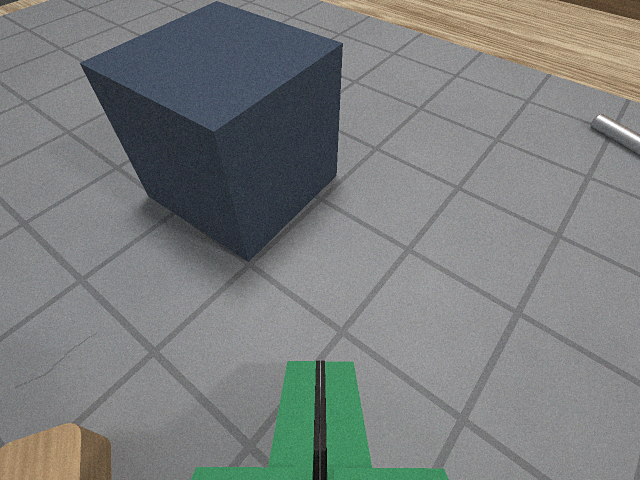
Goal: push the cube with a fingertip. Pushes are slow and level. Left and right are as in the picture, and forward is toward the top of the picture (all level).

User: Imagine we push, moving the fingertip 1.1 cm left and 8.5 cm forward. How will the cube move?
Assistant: It slides, and turns counterclockwise by about 20° (seen from above).
